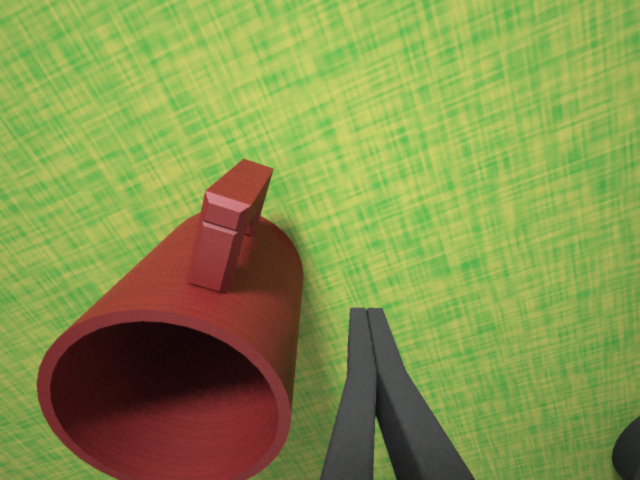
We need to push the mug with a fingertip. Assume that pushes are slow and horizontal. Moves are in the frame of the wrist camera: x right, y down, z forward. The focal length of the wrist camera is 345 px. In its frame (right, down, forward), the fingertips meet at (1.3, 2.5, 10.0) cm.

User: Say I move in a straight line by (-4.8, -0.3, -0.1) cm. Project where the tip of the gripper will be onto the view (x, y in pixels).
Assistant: (197, 317)

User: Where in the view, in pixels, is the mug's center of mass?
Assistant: (216, 304)

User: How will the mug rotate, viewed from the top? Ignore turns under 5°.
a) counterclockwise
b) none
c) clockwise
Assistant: a

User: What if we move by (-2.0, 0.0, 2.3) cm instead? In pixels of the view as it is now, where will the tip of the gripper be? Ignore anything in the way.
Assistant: (300, 310)
